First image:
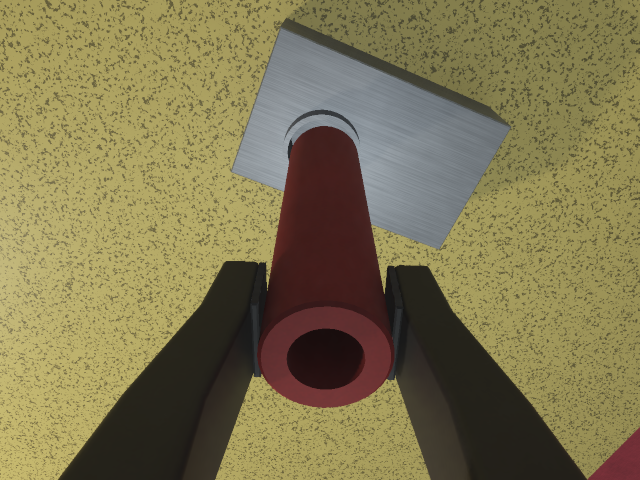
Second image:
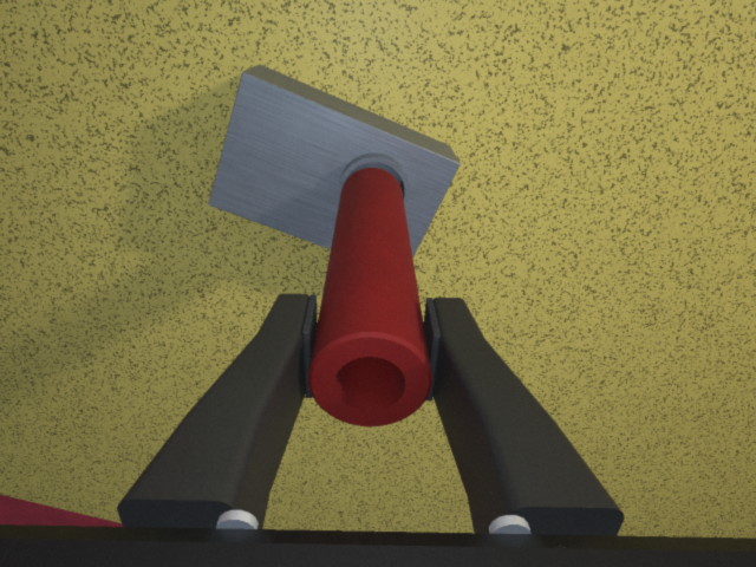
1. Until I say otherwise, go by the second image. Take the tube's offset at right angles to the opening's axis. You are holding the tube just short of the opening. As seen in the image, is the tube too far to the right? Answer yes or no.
No

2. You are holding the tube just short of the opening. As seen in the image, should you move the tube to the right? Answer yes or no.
Yes

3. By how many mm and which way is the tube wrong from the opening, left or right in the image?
1.1 mm left
